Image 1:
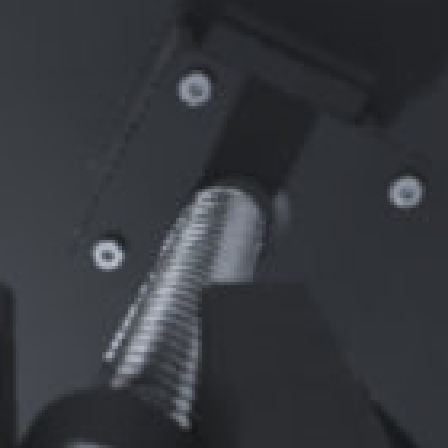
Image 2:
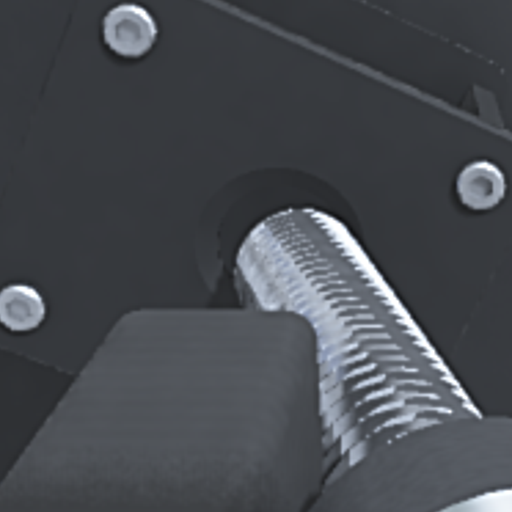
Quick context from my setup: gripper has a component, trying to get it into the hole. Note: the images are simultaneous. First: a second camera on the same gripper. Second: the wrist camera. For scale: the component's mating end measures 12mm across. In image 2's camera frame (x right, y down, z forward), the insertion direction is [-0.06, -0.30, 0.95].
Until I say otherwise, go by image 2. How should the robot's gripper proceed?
Swing the component's tail end 12° left and 7° to the far side, pivoting on its tip. Shift the component 0.21 cm left. Then slide it straight in.
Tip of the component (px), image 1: (224, 222)
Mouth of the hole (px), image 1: (235, 217)
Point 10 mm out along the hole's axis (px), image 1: (241, 245)
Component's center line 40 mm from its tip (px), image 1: (157, 385)
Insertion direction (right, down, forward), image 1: [0.06, -0.24, 0.97]
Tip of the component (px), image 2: (297, 267)
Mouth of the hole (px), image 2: (280, 248)
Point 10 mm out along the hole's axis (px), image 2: (267, 288)
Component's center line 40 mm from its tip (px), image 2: (396, 462)
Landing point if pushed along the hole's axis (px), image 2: (300, 254)
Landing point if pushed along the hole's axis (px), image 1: (222, 213)
